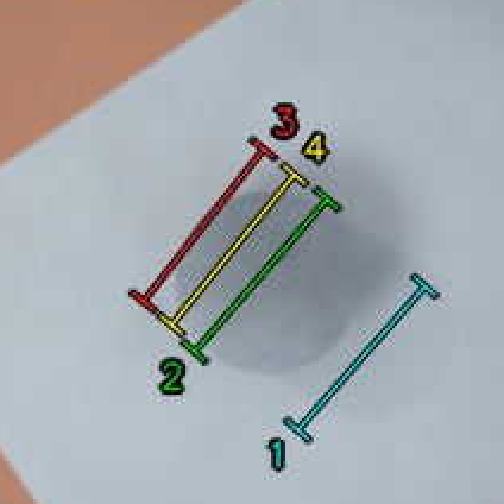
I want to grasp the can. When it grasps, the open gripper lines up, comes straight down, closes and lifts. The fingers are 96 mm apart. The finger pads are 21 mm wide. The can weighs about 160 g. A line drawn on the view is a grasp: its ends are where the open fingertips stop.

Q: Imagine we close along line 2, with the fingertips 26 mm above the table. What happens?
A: It's held firmly, and lifts cleanly.
